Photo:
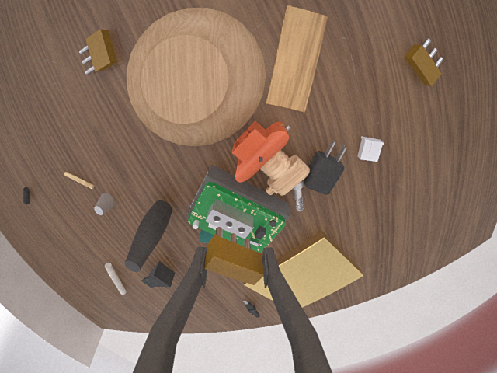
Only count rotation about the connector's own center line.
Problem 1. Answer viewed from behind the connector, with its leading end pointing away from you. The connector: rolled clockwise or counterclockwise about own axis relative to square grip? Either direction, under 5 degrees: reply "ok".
clockwise

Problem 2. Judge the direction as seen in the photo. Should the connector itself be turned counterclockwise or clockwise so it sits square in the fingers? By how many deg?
32 degrees counterclockwise

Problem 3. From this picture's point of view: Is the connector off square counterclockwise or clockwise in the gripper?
clockwise

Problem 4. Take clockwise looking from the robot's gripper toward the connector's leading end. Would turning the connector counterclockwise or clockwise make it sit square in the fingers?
counterclockwise
